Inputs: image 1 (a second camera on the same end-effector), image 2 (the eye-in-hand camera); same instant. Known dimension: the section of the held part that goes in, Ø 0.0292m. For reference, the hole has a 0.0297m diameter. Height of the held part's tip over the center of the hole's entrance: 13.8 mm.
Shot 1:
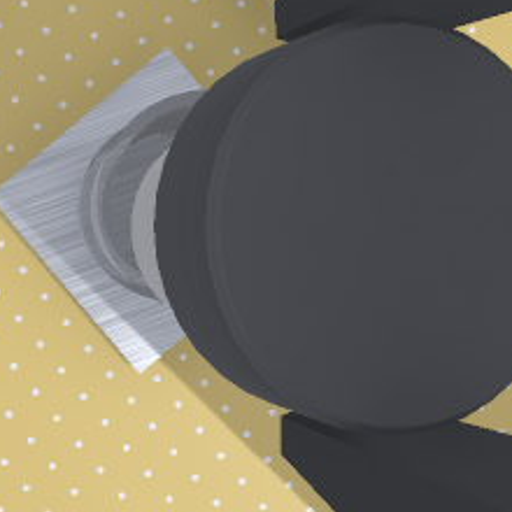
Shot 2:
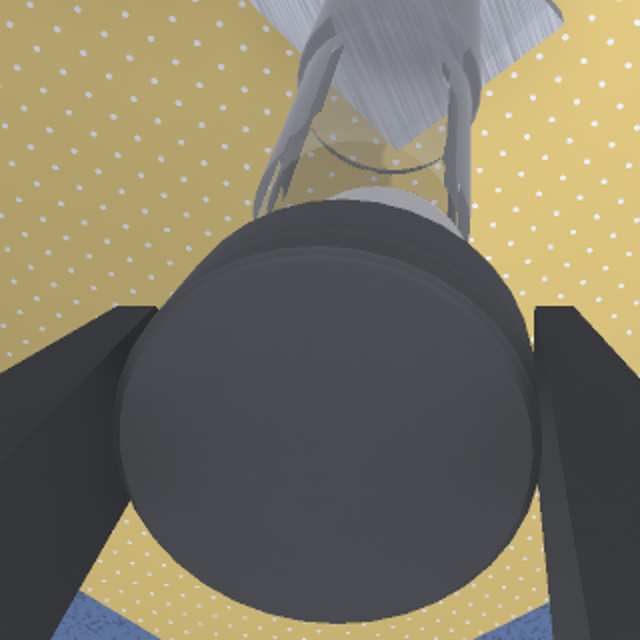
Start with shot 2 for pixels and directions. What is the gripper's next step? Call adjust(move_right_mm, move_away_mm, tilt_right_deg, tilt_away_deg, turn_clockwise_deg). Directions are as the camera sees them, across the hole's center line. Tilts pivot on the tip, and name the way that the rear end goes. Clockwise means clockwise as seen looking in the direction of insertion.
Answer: adjust(-3.8, 0.9, 3, 14, 0)
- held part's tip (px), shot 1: (223, 227)
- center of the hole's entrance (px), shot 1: (208, 201)
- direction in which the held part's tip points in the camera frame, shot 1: [-0.31, 0.00, 0.95]
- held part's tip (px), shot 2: (379, 276)
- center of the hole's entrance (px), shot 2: (362, 225)
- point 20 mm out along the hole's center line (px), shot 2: (346, 303)
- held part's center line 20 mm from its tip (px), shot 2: (361, 337)
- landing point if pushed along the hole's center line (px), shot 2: (387, 224)
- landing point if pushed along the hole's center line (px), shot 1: (209, 227)
